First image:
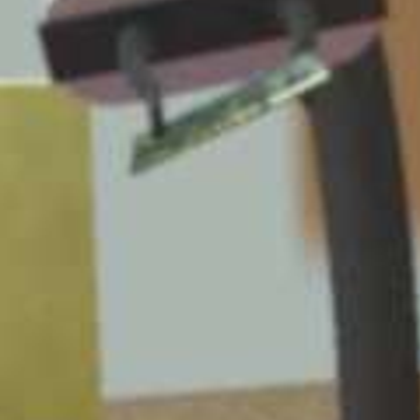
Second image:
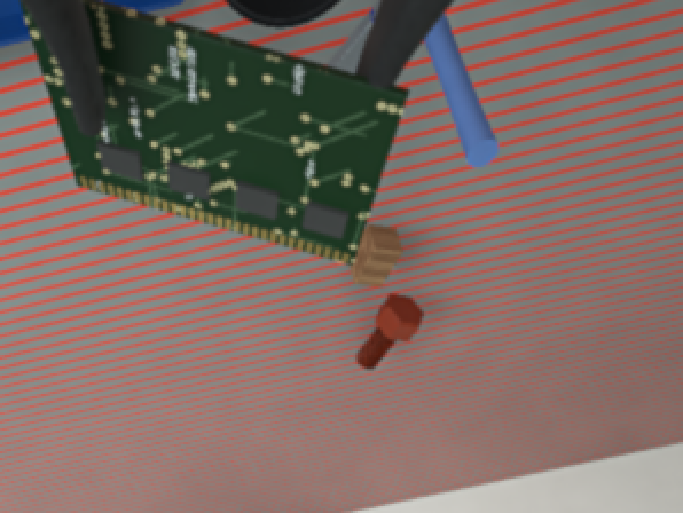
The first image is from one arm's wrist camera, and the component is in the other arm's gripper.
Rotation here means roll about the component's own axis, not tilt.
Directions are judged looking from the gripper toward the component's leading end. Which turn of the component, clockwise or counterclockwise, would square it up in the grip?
Counterclockwise
